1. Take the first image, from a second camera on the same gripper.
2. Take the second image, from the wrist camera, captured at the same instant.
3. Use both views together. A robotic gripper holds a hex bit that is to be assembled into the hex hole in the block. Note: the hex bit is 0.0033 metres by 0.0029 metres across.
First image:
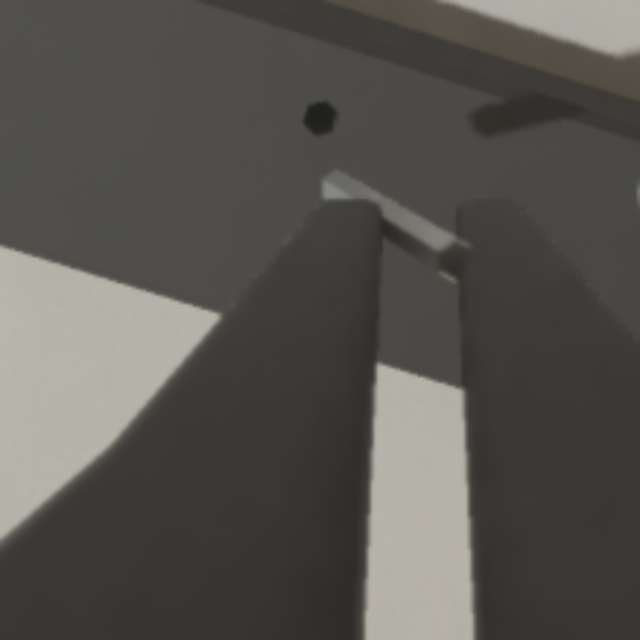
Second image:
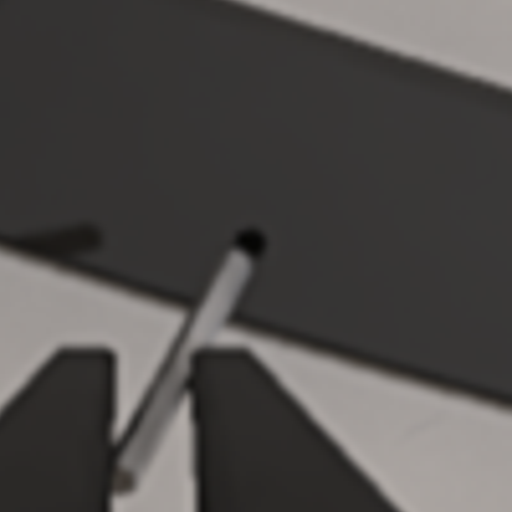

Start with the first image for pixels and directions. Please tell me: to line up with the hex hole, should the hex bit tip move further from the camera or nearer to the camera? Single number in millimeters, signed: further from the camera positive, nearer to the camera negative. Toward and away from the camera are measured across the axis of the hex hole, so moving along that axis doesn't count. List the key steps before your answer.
The first image: tip at (336, 186), hex hole at (320, 118)
The second image: tip at (234, 263), hex hole at (250, 244)
Let g be the gap along the axis, d the offset away from the first image's camera, and s the offset to the right in the first image
s ≈ 1.7 mm
In the first image it looks 6.3 mm out along the axis: 0.28 g + 0.96 d - 0.01 s = 6.3
In the second image it looks 1.9 mm out along the axis: 0.25 g - 0.97 d - 0.04 s = 1.9
Solving: g = 15.7 mm, d = 2.0 mm
Answer: -2.0
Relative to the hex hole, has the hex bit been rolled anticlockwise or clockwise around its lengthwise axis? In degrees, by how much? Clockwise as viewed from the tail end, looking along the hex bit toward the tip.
anticlockwise, 18°
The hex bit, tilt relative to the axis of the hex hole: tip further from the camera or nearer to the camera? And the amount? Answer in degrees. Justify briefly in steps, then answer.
Tip at (336, 186)
30 mm back along its center line: (416, 236)
If it were straight, that would be at (337, 310)
The difference has a component of 68.3 px nearer to the camera
At about 12.38 px/mm, that's 68.3 / 12.38 = 5.5 mm
Its tail end leans asin(5.5 / 30) = 11° that way, so its tip points further from the camera
Answer: further, 11°
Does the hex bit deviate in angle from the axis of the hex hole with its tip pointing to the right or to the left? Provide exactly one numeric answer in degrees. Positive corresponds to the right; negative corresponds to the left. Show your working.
Tip at (336, 186)
30 mm back along its center line: (416, 236)
If it were straight, that would be at (337, 310)
The difference has a component of 78.9 px to the right
At about 12.43 px/mm, that's 78.9 / 12.43 = 6.3 mm
Its tail end leans asin(6.3 / 30) = 12° that way, so its tip points to the left
Answer: -12
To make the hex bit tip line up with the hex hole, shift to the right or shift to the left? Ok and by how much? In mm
left, 1.7 mm
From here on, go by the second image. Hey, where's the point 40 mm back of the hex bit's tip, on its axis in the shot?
(123, 471)
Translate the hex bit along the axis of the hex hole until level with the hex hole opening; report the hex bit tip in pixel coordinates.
(234, 225)
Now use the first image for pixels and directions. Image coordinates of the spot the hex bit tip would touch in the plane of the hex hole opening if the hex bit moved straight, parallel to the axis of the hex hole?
(336, 137)
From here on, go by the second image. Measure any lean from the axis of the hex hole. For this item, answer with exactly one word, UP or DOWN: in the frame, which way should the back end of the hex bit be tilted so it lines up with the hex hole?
UP
